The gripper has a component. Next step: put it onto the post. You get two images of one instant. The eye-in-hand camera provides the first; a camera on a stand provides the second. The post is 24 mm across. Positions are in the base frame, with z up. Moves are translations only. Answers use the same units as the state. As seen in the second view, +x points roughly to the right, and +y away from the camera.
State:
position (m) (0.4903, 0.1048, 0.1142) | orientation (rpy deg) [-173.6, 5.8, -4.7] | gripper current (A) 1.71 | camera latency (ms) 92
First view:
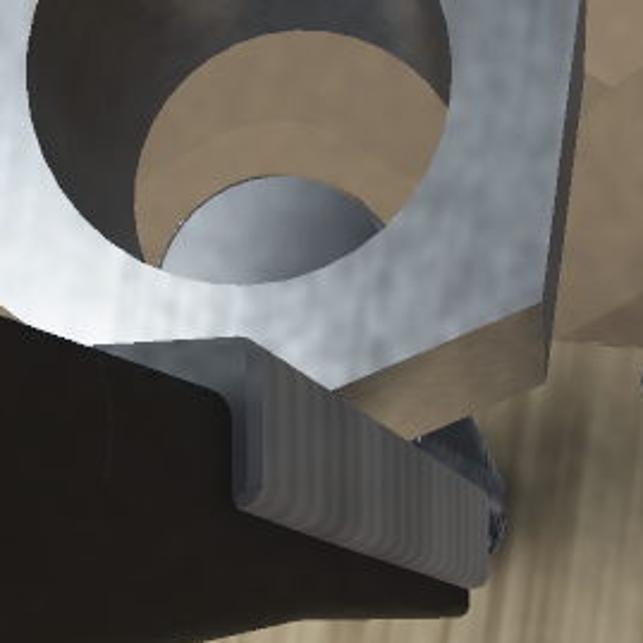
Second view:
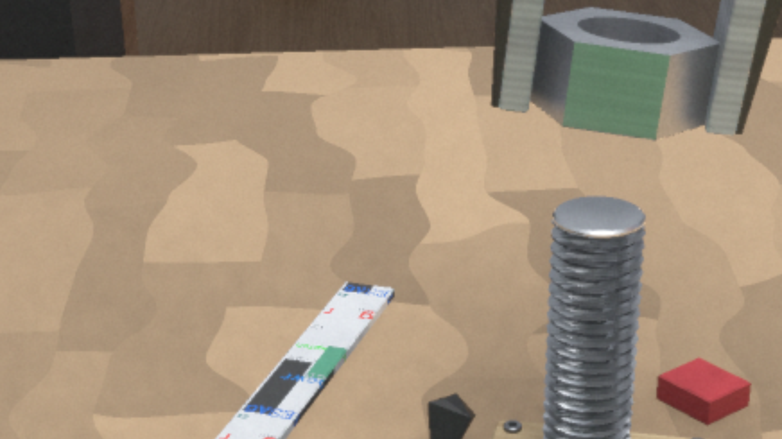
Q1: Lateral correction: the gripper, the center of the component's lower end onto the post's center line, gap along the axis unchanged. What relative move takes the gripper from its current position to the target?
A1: (-0.0037, -0.0086, 0.0000)
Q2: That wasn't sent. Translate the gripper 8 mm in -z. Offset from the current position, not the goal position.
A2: (0.0000, 0.0000, -0.0080)
